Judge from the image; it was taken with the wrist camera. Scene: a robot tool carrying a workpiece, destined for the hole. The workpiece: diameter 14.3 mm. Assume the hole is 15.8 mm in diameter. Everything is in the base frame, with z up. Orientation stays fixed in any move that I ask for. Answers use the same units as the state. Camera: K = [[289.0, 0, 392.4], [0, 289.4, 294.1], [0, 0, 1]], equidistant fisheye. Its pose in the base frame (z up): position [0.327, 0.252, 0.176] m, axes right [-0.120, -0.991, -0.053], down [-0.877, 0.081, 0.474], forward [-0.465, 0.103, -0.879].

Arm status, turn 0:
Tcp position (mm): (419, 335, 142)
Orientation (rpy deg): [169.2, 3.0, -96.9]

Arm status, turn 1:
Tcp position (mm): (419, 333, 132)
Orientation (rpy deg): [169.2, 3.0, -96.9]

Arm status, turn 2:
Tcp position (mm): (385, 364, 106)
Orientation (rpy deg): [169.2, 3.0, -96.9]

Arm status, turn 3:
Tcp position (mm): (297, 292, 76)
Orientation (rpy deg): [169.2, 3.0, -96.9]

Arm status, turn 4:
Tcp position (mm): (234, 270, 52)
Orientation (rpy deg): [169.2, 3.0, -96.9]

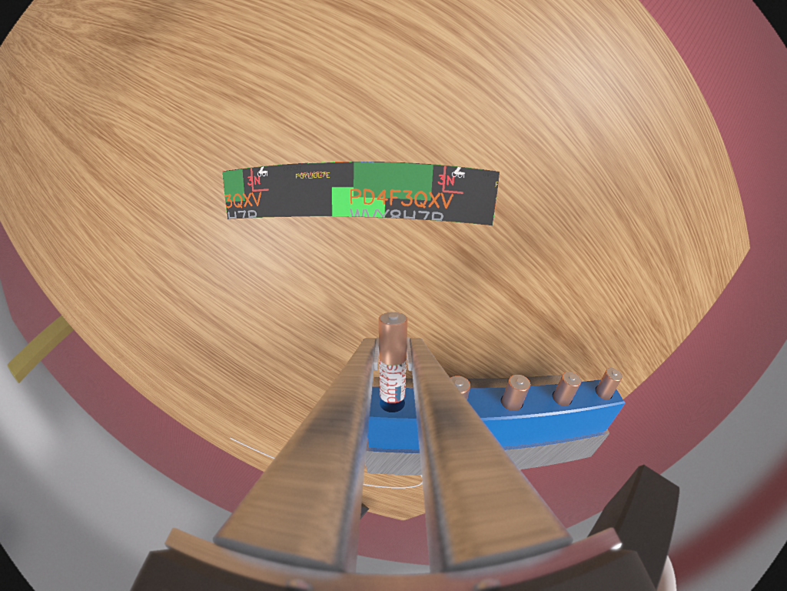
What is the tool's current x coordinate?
234 mm
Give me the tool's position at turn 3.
(297, 292, 76)
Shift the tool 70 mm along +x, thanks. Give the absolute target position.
(304, 270, 52)
